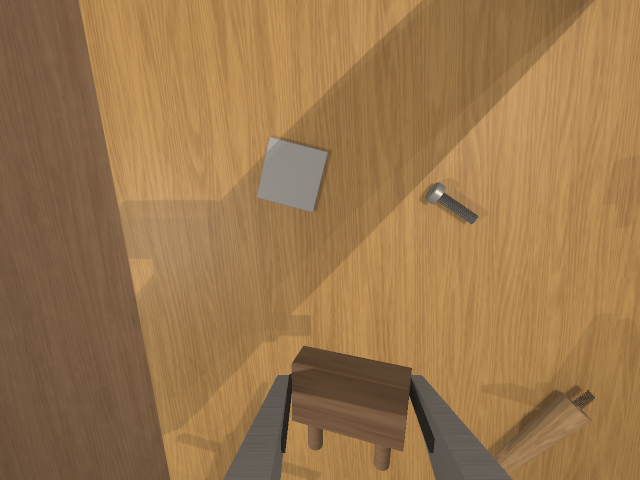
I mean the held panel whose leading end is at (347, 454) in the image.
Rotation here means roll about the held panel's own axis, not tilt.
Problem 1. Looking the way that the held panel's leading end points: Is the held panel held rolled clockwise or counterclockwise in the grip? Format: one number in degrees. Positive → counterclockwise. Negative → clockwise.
-18
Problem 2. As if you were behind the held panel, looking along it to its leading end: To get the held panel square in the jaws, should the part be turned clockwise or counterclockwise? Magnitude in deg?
counterclockwise, 18°
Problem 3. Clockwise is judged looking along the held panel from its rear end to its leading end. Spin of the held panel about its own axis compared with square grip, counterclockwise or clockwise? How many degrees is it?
clockwise, 18°
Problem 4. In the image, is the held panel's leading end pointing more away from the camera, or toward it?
away
